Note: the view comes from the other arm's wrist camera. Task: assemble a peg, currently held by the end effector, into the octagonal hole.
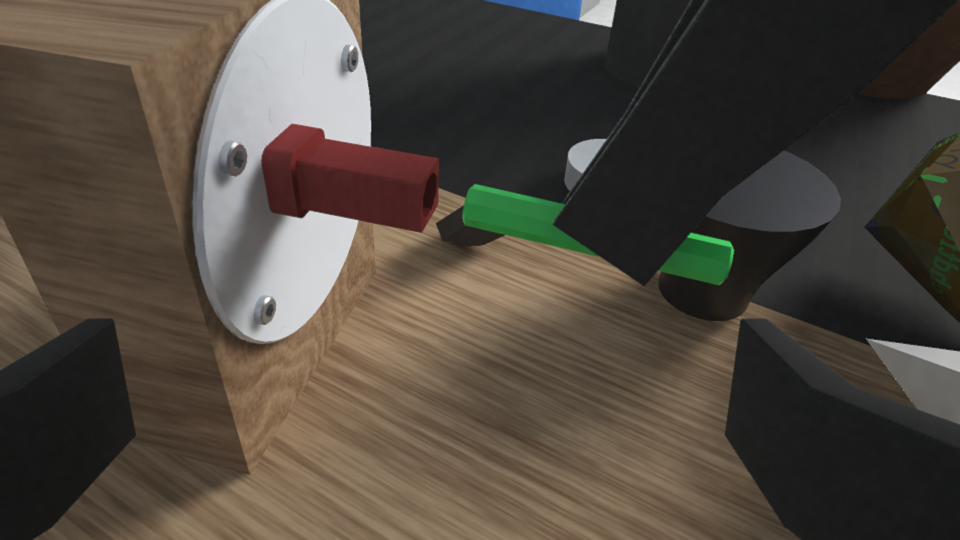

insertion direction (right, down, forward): [-0.97, -0.20, 0.16]
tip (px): (467, 204)
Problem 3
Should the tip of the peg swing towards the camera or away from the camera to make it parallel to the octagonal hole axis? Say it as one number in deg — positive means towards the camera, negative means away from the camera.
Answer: -1
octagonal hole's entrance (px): (430, 195)
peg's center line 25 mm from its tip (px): (583, 231)
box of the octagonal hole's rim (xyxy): [423, 172, 436, 217]
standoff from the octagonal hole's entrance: 8.4 mm
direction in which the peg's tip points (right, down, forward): [-0.96, -0.24, 0.14]
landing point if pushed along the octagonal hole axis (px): (429, 196)
